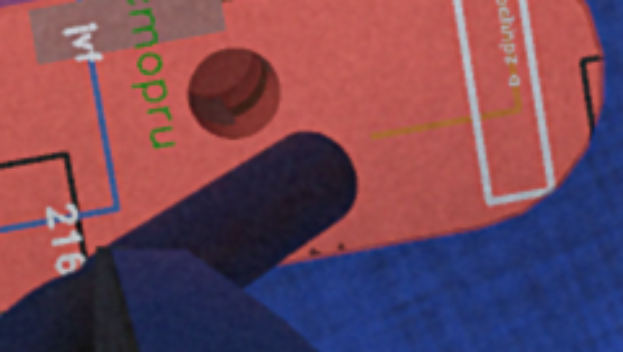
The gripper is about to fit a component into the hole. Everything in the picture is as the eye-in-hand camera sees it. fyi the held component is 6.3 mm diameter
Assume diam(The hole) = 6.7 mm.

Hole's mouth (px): (234,93)
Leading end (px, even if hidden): (315,176)
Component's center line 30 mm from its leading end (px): (97,318)
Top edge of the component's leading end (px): (315,138)
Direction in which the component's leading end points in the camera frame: [0.51, -0.14, 0.85]
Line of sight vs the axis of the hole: 14°
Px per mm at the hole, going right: 13.9
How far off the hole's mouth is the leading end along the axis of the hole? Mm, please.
Hard to tell from nearly end-on: roughly 18 to 38 mm. A side view would settle it.
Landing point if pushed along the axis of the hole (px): (266,103)
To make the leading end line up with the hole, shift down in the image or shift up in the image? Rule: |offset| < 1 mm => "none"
none
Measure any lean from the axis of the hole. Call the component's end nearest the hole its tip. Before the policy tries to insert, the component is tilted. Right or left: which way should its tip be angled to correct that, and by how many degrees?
Left, 32 degrees
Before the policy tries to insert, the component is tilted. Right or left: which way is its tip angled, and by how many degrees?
Right, 32 degrees
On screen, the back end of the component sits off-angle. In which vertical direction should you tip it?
Up
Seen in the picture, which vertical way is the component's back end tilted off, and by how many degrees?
Down, 3°
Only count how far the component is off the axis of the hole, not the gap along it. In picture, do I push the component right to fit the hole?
No
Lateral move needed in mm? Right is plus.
-2.4 mm
